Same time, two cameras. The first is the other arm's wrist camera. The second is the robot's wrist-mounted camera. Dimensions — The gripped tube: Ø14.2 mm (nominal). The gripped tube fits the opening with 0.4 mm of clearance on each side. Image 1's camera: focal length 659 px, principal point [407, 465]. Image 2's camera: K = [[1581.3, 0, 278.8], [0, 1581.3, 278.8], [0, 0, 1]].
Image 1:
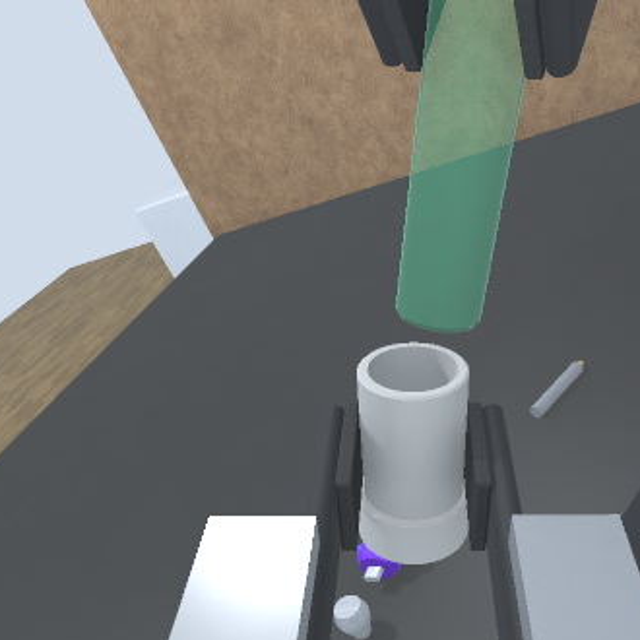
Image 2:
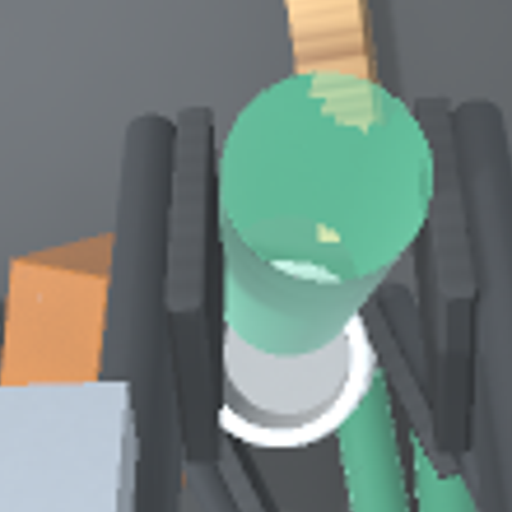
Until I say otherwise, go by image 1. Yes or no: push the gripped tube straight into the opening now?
No. Tilt the gripped tube's tail end 7° to the left and 5° toward the viewer, pivoting on its leading end. Move the gripped tube 4.0 mm to the left and 6.3 mm toward the viewer. Then push it straight in.
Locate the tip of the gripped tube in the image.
[437, 317]
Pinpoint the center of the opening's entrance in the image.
[412, 368]
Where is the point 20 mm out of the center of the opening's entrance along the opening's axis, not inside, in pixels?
[412, 247]
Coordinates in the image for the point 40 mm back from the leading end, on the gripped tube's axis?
[479, 32]
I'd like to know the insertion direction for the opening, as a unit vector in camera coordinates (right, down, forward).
[0.01, 0.79, 0.62]
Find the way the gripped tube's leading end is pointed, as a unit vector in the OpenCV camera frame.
[-0.12, 0.83, 0.55]
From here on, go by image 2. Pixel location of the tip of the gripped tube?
[287, 286]
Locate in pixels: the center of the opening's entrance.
[280, 358]
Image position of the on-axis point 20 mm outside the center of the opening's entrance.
[273, 366]
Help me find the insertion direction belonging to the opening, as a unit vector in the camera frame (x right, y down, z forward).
[0.03, 0.01, 1.00]
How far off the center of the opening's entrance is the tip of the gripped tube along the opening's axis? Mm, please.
6.0 mm
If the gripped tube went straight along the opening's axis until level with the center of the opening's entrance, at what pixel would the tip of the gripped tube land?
[288, 287]
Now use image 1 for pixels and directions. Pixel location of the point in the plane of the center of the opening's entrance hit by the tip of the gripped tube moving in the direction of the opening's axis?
[436, 349]
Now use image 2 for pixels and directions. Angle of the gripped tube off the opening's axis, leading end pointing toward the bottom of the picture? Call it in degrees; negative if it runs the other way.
7
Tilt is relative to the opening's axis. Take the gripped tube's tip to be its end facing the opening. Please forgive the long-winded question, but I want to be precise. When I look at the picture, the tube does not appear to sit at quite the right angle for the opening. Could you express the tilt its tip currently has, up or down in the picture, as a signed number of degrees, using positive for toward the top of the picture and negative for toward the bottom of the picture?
-7°
